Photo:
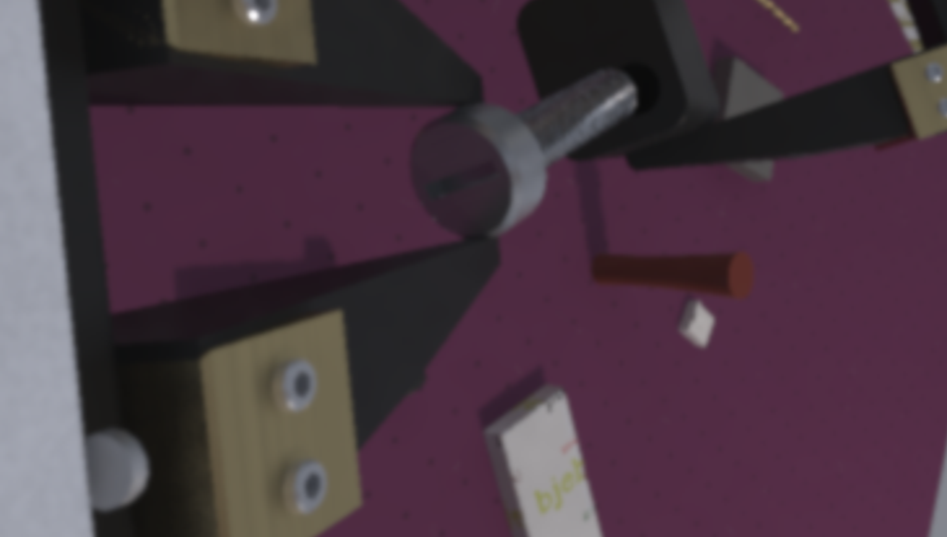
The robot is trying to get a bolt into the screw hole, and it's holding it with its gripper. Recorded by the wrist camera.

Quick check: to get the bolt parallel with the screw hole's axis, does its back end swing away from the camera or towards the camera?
towards
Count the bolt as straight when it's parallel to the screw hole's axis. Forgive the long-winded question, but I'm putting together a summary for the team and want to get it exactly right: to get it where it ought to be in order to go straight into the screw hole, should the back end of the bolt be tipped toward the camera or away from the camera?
Toward
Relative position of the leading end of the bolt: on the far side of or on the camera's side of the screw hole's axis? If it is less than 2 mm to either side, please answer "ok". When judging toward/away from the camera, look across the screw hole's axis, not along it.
ok
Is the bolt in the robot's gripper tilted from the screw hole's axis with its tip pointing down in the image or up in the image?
up
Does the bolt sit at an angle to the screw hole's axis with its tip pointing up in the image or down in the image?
up
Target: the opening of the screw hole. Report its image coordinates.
(634, 89)
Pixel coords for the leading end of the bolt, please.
(613, 93)
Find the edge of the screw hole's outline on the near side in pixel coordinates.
(660, 92)
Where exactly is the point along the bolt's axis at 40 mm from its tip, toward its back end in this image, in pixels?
(498, 159)
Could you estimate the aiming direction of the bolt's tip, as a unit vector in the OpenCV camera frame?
[0.36, -0.30, 0.88]
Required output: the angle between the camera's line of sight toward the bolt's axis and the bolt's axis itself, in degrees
30°
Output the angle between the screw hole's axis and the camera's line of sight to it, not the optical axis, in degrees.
17°
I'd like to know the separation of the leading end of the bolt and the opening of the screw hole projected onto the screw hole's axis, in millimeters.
12.0 mm
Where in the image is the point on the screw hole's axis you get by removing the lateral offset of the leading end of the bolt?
(616, 86)
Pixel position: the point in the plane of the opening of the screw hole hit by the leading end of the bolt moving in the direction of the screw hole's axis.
(631, 95)
